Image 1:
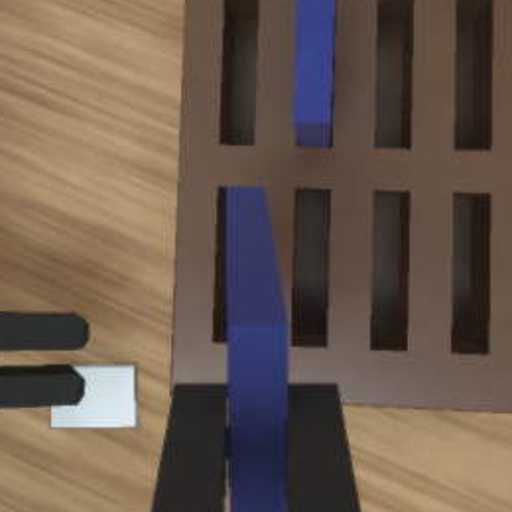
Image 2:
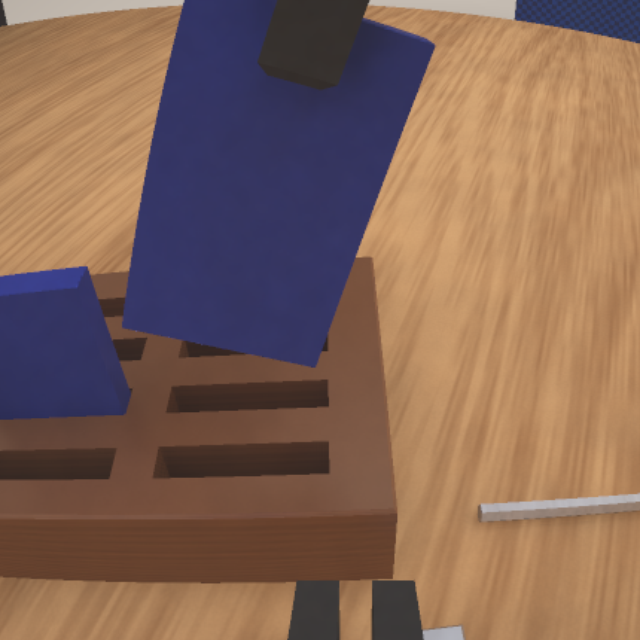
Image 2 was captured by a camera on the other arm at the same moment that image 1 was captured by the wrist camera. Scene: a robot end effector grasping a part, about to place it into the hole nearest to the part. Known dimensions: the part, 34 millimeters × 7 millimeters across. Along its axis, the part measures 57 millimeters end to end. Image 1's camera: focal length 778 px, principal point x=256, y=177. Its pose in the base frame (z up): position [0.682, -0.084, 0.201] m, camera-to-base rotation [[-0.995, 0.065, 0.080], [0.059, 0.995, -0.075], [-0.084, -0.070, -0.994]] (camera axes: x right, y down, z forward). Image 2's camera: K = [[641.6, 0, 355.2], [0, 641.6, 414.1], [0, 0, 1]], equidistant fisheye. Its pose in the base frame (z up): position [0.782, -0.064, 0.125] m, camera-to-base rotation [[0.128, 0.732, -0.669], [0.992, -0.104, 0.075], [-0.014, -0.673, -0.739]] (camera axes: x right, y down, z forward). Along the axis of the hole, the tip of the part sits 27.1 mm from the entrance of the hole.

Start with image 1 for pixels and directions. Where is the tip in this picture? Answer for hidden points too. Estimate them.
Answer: x=245, y=271

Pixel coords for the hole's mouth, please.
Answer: x=232, y=264

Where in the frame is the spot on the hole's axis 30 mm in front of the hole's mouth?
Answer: x=214, y=271

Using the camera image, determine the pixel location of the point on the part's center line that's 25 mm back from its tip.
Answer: x=249, y=332

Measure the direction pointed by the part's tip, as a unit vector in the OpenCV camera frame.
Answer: [-0.04, -0.27, 0.96]

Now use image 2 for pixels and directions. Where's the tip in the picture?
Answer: x=220, y=337

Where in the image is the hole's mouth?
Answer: x=240, y=459

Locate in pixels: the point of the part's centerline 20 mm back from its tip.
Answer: x=246, y=235

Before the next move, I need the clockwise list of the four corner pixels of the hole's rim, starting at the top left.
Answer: x=158, y=446, x=329, y=441, x=329, y=473, x=152, y=478

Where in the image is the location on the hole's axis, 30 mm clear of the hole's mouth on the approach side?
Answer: x=214, y=346

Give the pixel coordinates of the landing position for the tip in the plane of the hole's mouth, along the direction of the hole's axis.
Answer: x=242, y=438

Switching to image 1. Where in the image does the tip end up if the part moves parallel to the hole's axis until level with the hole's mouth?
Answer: x=257, y=265

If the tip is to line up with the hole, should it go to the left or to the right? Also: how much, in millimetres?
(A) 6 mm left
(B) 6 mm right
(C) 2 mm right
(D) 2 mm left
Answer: A

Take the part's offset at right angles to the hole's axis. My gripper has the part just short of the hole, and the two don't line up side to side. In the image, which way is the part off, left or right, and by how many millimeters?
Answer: Right, 6 mm

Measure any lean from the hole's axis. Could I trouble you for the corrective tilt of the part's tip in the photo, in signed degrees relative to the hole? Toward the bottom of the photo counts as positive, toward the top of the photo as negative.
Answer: +20°

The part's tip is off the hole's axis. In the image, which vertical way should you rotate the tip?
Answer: Down

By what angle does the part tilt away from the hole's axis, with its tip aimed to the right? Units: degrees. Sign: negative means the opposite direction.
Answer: -7

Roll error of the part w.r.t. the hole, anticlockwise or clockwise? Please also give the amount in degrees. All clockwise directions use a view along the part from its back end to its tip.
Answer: 1 degree anticlockwise

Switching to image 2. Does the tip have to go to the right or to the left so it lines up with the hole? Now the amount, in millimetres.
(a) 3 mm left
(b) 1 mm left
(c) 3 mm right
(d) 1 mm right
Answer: b

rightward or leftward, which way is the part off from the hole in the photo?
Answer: rightward
